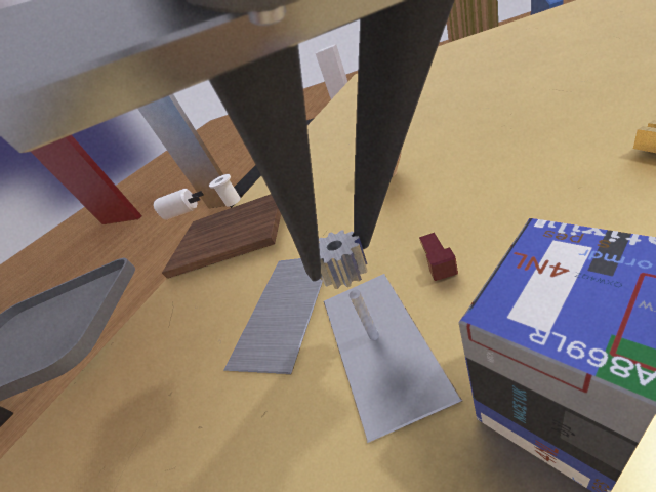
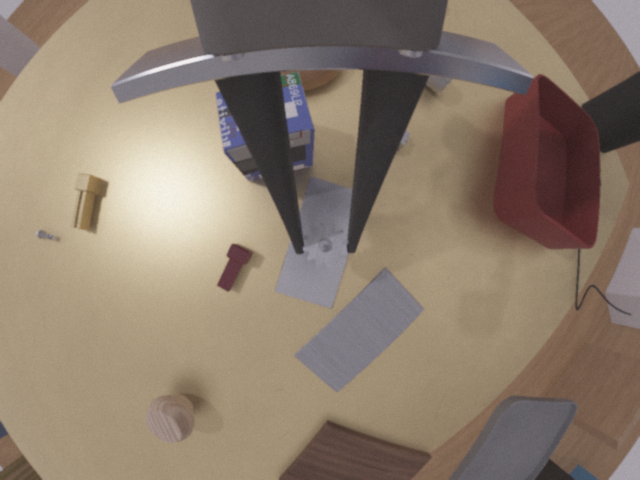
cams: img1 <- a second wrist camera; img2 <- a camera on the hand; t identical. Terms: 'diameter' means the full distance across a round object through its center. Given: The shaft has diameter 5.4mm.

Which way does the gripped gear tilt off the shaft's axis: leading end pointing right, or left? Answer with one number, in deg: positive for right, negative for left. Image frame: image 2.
+3.6

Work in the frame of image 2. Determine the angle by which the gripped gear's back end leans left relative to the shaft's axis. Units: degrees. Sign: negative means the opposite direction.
+3.6

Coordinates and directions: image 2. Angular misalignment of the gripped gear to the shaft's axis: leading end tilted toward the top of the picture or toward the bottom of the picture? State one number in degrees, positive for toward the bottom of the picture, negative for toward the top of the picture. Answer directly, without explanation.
+0.1

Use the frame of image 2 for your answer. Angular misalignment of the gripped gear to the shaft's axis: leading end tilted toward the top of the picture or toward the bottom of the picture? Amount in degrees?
0.1° down

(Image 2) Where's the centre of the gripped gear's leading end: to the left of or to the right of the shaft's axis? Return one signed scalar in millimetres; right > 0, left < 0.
0
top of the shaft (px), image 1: x=354, y=294
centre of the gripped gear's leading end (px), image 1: x=344, y=271
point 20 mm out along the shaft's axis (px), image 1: x=339, y=262
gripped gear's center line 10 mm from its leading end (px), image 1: x=337, y=253
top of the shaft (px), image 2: x=323, y=245
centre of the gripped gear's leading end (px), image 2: x=325, y=245
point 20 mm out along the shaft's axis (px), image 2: x=326, y=245
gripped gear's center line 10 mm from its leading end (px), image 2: x=325, y=245
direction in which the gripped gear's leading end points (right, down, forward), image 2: [0.02, 0.03, 1.00]
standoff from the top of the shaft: 15 mm
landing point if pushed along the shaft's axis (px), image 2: x=323, y=245
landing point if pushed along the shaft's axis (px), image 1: x=354, y=294
